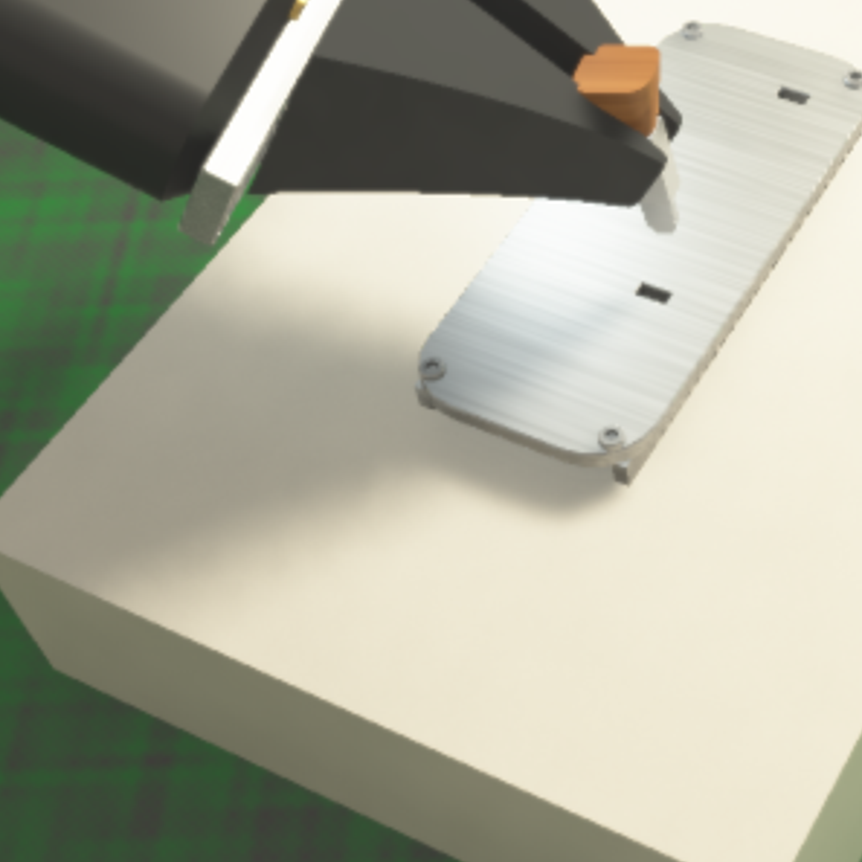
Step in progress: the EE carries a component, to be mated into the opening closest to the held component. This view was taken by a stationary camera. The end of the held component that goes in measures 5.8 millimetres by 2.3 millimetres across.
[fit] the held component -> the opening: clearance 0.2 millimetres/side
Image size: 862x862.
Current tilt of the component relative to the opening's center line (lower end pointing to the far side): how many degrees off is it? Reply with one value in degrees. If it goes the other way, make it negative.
-5.3

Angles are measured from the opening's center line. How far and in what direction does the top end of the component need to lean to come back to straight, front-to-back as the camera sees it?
5.3° toward the camera

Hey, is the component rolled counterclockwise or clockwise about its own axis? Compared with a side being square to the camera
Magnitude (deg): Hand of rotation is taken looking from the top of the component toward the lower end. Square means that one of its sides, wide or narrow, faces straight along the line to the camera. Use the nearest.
Can't tell exactly from this view: probably between 39.0° clockwise and 10.0° clockwise. I'd look again from closer, or from another side.

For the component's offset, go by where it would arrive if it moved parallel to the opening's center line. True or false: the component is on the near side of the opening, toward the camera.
False

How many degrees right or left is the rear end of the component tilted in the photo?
7.6° left.

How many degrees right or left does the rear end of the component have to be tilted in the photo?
7.6° right.

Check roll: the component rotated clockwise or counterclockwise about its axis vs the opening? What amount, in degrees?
Unclear from this view: probably between 1.0° counterclockwise and 30.0° counterclockwise. A closer look or another angle would help.

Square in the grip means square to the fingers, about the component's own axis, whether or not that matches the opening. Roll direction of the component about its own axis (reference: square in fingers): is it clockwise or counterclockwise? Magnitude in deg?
Unclear from this view: somewhere between 17.0° clockwise and 12.0° counterclockwise. A closer look or another angle would help.

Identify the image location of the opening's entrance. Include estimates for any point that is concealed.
(653, 293)

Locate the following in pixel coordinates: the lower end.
(666, 231)

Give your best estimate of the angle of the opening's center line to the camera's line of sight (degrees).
42.4°

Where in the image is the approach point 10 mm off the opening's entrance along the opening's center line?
(647, 255)

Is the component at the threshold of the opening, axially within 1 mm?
No

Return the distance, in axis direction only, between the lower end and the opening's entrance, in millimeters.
10.3 mm

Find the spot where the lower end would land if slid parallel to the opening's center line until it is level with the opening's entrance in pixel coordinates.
(671, 270)

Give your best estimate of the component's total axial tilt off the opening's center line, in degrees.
9.3°
